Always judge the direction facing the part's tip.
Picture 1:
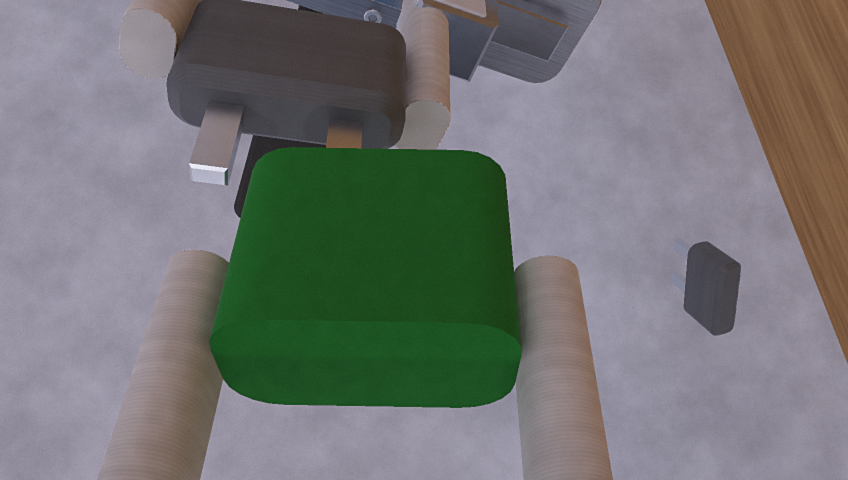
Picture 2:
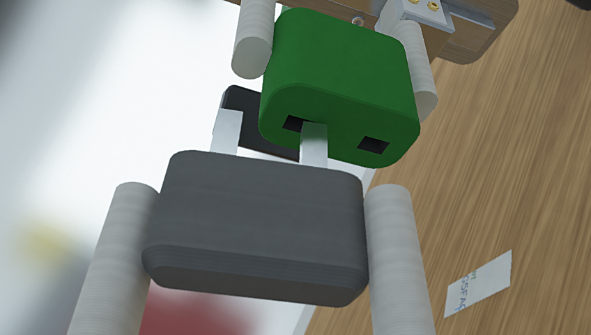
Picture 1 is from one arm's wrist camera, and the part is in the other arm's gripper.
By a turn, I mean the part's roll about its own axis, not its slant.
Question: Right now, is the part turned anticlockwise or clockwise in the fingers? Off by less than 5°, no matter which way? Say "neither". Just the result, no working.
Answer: Anticlockwise
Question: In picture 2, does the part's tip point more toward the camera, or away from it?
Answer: Away
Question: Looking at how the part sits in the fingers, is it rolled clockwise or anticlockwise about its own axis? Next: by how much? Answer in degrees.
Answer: 10° anticlockwise
